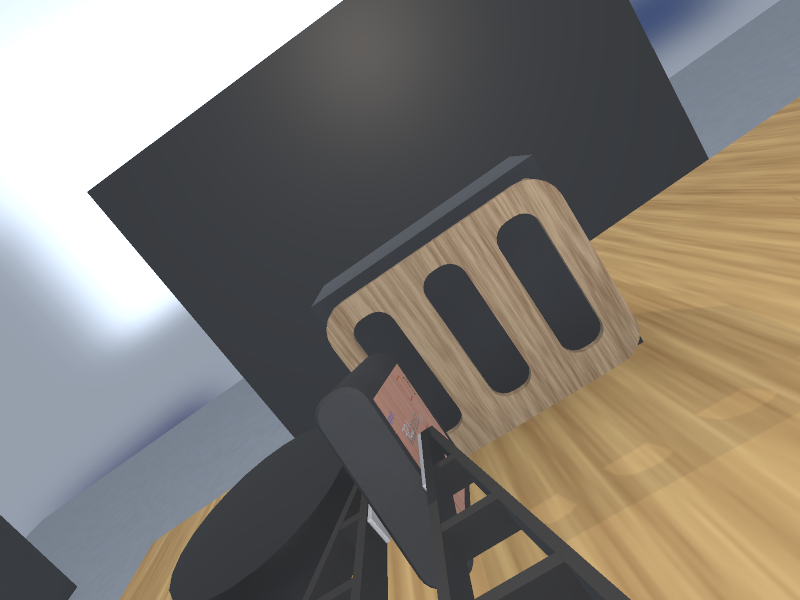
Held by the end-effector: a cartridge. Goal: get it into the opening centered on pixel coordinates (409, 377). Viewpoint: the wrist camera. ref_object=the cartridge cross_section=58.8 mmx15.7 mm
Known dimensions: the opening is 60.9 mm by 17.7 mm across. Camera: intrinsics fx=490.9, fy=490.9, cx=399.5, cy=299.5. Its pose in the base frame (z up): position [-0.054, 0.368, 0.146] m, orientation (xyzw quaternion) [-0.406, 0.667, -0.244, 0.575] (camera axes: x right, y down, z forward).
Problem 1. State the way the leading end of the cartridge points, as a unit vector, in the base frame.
[0.97, 0.01, -0.24]
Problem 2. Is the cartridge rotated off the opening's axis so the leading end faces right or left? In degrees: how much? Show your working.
Leading end at [413, 419]
50 mm back along its center line: [397, 473]
If it were straight, that would be at [420, 507]
The difference has a component of 20.1 px left
At about 3.58 px/mm, that's 20.1 / 3.58 = 5.6 mm
Its back end leans asin(5.6 / 50) = 6° that way, so its leading end points right
Answer: Right, 6 deg
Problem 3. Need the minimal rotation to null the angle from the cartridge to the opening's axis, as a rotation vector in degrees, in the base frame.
[0, -14, -1]
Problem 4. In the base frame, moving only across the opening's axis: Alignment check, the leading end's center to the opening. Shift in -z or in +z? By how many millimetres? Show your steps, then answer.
Move right ≈ -0.6 mm, along [0.00, -0.86, -0.51]
Move away from the camera ≈ -11.7 mm, along [0.00, 0.51, -0.86]
z: -0.6 × -0.51 + -11.7 × -0.86 = 10.4 mm
Answer: +z, 10.4 mm
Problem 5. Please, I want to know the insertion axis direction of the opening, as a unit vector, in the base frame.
[1.00, 0.00, 0.00]
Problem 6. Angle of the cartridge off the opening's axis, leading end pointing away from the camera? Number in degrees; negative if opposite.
12
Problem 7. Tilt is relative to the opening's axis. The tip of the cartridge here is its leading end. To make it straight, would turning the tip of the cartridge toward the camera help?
Yes
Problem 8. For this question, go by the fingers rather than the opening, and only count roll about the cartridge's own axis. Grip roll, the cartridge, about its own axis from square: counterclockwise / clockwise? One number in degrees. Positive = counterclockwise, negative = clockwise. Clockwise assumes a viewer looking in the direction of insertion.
0
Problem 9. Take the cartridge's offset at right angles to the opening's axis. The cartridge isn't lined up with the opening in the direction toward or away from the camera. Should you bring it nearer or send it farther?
Nearer
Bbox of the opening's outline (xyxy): [354, 312, 461, 437]
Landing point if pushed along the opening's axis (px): [412, 403]
